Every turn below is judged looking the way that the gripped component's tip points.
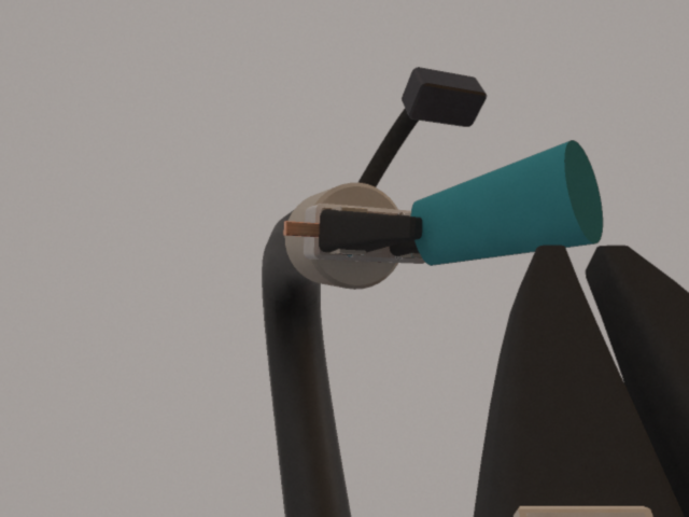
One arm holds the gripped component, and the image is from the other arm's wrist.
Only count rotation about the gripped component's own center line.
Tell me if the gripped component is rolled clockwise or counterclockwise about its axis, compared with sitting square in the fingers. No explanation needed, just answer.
Clockwise

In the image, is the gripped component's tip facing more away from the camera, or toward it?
Toward
